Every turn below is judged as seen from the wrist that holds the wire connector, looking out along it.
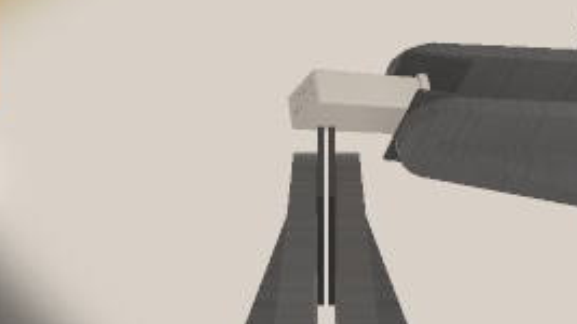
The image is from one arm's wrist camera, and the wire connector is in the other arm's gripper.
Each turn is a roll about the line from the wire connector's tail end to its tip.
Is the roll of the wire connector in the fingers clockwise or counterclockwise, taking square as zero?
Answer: Counterclockwise
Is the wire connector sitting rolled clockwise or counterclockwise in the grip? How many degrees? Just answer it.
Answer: Counterclockwise, 15°
